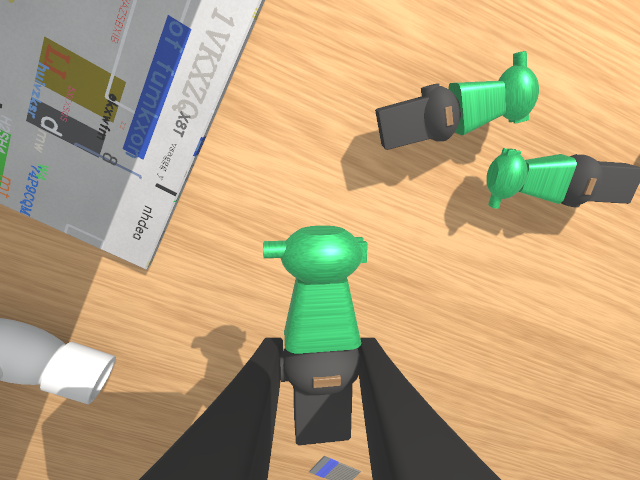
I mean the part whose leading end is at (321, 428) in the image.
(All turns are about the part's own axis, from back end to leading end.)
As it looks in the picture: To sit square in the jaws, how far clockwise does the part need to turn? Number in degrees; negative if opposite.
7
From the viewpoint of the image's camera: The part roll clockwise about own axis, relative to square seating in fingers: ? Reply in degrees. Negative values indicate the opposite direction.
-7
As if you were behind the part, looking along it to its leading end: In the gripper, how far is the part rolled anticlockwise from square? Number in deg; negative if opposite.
7
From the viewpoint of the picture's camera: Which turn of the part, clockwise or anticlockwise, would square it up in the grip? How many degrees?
Clockwise, 7°
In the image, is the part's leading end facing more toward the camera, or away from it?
Away
